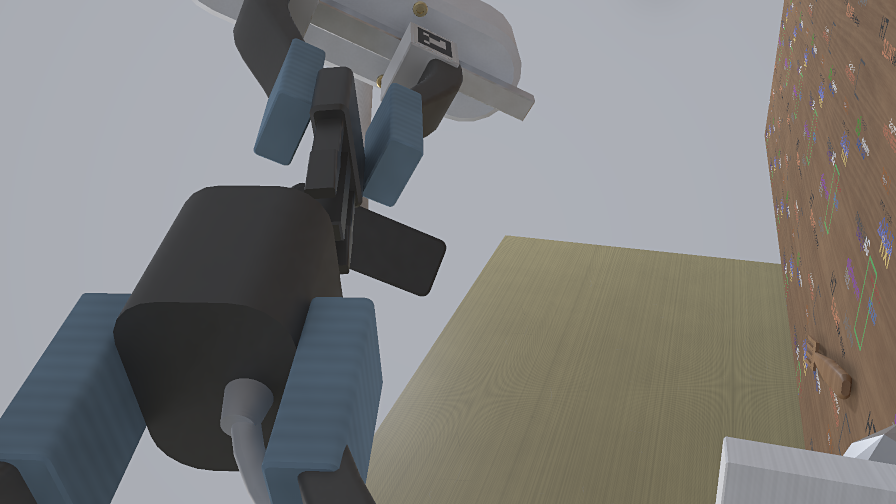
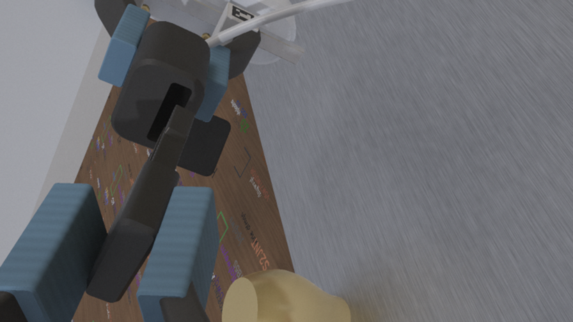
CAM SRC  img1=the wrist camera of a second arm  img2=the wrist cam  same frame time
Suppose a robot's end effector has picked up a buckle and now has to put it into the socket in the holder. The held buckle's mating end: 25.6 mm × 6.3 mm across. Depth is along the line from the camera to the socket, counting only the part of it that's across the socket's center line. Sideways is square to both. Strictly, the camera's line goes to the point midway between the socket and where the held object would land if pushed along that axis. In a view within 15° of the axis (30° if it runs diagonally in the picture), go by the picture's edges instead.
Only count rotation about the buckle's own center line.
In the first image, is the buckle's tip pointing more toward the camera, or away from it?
toward
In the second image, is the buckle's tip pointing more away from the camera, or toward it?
away
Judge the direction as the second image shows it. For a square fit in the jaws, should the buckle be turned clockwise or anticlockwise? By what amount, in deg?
anticlockwise, 31°
